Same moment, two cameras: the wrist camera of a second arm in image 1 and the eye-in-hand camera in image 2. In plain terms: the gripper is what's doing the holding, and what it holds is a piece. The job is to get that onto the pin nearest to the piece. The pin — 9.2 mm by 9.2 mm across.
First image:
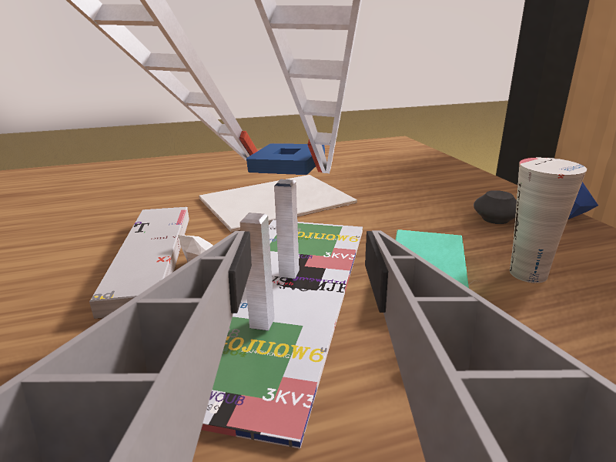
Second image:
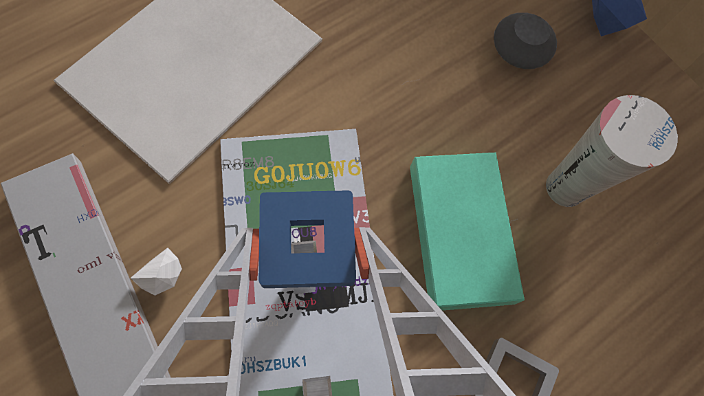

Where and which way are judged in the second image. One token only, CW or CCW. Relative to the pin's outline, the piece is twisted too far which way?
CW
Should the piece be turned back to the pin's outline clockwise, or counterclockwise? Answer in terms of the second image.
counterclockwise
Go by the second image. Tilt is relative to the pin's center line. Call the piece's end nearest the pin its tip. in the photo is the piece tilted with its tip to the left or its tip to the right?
right
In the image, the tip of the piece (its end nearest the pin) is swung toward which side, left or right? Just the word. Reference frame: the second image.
right
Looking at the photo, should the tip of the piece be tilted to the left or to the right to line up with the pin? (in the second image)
To the left.
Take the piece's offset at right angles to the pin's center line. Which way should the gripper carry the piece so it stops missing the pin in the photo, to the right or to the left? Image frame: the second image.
It should carry it to the left.
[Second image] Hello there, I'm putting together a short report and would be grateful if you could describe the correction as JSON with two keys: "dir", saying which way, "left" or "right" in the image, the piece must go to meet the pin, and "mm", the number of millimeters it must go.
{"dir": "left", "mm": 1}
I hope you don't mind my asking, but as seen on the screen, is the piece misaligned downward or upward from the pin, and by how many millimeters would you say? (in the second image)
Upward, 2 mm
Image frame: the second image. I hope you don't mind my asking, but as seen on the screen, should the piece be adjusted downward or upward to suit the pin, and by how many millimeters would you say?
Downward, 2 mm
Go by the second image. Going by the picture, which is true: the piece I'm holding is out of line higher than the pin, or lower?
higher
